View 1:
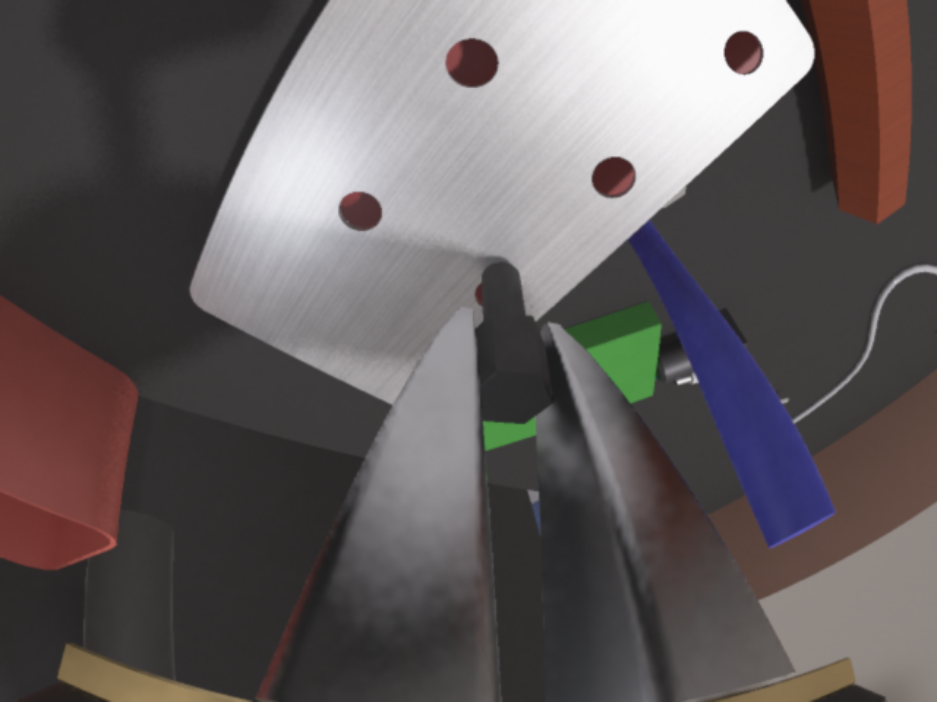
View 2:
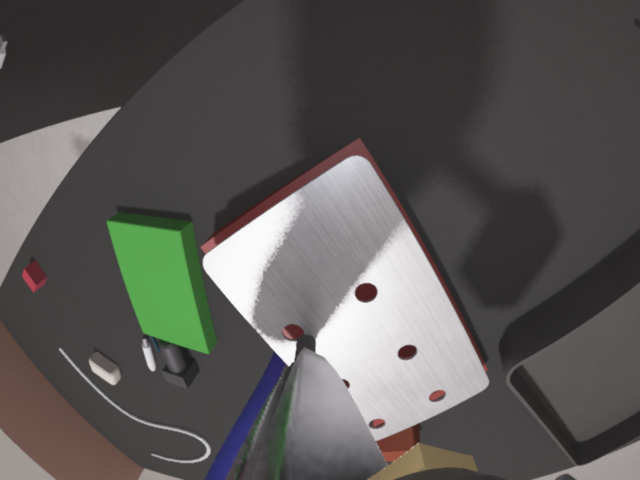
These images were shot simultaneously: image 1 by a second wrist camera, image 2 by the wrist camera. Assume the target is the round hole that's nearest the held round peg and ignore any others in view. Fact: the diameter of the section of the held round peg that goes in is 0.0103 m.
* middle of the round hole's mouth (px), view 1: x=495, y=294
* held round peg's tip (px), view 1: x=500, y=278
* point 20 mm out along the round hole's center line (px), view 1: x=498, y=342
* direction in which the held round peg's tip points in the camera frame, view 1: [0.00, -0.69, 0.72]
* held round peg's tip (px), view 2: x=306, y=342
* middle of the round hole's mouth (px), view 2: x=293, y=333
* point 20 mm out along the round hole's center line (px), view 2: x=289, y=357
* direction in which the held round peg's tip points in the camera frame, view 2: [0.02, -0.34, 0.94]
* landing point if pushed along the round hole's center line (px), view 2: x=306, y=338
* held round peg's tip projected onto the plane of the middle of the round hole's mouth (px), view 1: x=500, y=271
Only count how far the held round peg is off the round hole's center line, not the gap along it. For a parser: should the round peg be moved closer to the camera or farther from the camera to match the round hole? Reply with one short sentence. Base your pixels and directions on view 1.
It should be moved farther from the camera.
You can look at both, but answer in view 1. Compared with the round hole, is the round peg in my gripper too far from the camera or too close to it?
It's too close to the camera.
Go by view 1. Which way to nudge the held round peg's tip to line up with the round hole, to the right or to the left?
left
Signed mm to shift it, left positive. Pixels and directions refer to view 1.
1.9 mm
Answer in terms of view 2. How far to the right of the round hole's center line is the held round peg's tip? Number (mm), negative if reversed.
+7.4
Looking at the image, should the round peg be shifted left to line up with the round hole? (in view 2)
Yes
